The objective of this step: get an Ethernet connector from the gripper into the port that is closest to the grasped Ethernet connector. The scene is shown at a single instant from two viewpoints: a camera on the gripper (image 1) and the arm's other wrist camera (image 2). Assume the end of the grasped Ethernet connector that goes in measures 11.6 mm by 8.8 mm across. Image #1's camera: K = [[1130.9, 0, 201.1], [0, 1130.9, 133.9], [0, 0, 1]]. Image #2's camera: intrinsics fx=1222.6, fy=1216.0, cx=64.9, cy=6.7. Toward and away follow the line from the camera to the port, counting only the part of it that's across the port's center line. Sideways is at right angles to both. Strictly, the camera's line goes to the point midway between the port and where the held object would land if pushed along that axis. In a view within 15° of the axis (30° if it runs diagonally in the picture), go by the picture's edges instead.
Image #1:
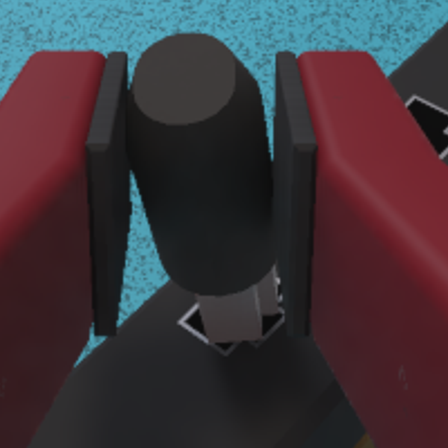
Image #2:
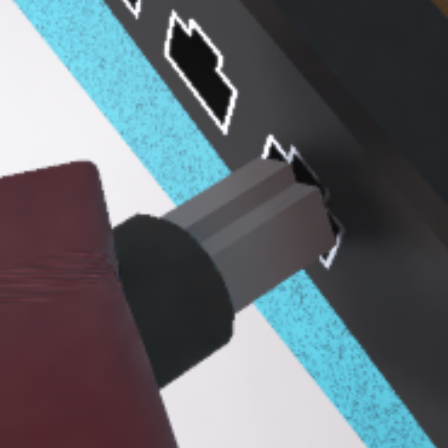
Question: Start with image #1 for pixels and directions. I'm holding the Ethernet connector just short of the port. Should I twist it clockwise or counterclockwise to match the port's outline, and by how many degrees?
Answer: Clockwise, 42 degrees.
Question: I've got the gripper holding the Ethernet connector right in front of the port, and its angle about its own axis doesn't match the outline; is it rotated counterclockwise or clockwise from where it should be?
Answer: It's rotated 42° counterclockwise from where it should be.
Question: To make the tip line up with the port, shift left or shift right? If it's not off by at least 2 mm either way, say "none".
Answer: none
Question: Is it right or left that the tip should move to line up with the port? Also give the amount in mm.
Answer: Right, 0.1 mm
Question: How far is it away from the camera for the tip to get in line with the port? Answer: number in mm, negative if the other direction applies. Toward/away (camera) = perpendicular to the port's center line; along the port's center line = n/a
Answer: -0.1
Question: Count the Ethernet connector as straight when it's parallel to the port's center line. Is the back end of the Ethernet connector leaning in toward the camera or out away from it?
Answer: toward
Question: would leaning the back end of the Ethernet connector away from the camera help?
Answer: yes
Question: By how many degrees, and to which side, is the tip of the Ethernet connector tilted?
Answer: 3° to the right
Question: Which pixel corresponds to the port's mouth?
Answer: (235, 305)
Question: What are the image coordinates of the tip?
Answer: (234, 300)
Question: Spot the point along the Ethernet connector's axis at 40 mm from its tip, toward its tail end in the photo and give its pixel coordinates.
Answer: (188, 96)
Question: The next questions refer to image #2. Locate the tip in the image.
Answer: (291, 205)
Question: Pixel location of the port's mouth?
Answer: (299, 201)
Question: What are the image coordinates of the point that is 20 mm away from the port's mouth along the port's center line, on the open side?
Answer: (135, 280)
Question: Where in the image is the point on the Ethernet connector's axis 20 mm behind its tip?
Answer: (142, 301)
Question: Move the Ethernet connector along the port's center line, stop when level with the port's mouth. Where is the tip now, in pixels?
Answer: (298, 202)
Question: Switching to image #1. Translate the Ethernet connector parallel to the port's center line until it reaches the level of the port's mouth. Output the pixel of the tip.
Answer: (234, 305)
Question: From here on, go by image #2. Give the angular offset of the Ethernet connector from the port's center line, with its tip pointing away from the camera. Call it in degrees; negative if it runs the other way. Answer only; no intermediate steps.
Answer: 5
